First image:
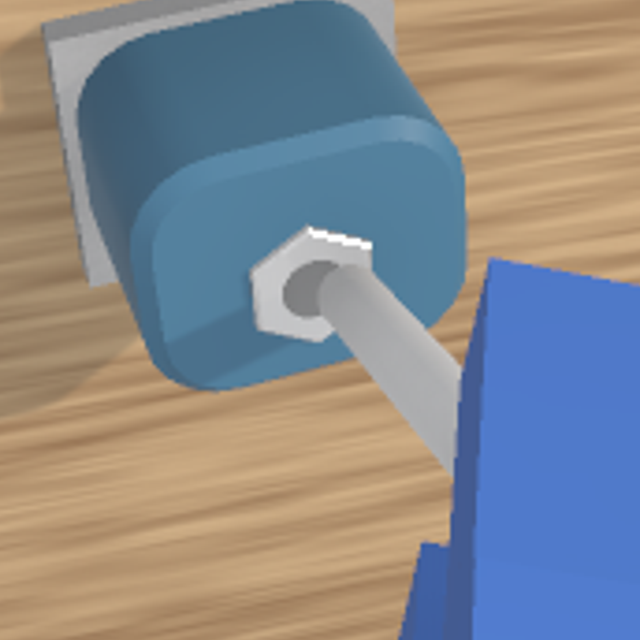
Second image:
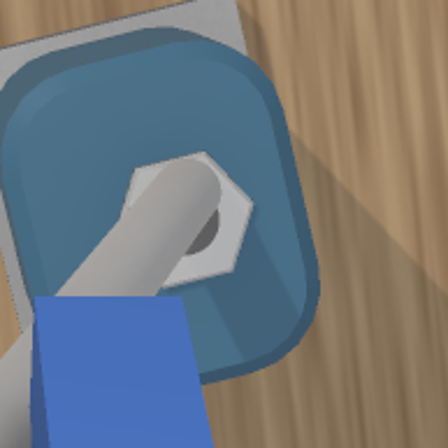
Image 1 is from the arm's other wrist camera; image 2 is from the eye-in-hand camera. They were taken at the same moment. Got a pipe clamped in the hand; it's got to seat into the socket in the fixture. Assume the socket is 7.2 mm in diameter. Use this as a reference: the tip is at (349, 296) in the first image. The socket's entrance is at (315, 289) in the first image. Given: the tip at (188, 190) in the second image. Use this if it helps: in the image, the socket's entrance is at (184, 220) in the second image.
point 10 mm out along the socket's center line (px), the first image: (346, 346)
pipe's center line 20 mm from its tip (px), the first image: (398, 352)
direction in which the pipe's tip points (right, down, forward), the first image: [-0.33, -0.24, 0.92]
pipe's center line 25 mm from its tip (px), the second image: (132, 261)
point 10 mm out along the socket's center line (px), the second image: (199, 236)
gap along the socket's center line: 1.4 mm
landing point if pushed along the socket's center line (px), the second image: (186, 188)
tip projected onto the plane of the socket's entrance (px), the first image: (345, 288)
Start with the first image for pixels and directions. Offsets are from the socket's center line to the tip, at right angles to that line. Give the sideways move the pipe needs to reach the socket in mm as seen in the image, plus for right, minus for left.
-2.8 mm
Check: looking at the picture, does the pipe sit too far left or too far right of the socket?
Too far right
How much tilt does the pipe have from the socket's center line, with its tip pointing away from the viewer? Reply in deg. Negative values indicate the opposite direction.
20.8
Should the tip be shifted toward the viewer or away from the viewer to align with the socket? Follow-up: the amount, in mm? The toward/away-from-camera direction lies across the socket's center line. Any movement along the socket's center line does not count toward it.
toward, 1.9 mm
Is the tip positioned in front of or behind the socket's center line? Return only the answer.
behind
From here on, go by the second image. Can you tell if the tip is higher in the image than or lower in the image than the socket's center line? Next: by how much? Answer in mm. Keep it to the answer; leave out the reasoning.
higher, 3.3 mm
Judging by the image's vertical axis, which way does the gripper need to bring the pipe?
Down
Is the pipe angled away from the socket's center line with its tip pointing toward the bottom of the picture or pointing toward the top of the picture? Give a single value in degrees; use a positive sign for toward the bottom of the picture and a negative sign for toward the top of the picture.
-7.6
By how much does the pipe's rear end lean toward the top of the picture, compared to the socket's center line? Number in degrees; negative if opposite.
-7.6
